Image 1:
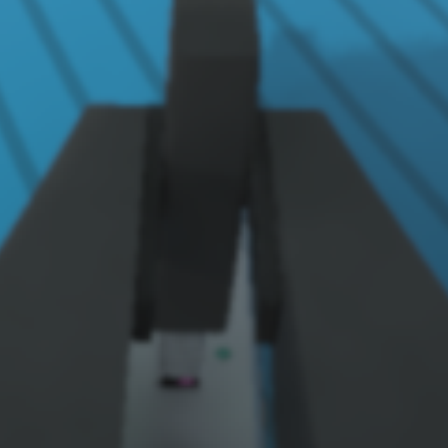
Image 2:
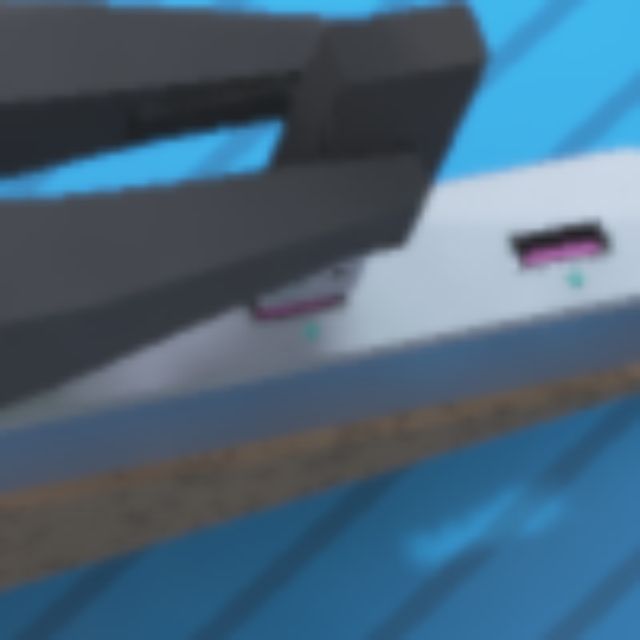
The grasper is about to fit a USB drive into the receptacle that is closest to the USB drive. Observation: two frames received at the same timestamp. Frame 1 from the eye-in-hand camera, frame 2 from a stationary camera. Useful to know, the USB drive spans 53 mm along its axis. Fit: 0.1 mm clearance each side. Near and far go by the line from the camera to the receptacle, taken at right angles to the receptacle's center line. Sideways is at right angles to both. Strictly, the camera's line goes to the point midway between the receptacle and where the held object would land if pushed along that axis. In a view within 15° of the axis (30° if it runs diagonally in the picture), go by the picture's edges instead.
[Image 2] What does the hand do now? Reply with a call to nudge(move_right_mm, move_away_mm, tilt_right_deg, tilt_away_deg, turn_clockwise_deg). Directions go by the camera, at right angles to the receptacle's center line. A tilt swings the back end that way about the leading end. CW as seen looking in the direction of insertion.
nudge(0.0, 0.0, 0, 0, 0)
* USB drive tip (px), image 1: x=181, y=342
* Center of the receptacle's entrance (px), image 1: x=180, y=353
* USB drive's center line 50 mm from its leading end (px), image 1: x=214, y=30
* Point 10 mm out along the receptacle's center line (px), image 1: x=186, y=305
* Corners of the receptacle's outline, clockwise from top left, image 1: x=162, y=319, x=200, y=320, x=200, y=389, x=159, y=388
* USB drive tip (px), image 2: x=301, y=285
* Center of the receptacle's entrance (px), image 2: x=296, y=295
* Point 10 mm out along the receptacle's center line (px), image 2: x=315, y=251
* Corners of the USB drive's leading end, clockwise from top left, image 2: x=248, y=278, x=342, y=260, x=354, y=292, x=260, y=310
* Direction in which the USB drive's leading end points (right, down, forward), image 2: [-0.20, 0.47, 0.86]
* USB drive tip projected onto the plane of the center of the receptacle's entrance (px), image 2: x=297, y=295
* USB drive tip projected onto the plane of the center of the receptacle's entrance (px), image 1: x=180, y=353
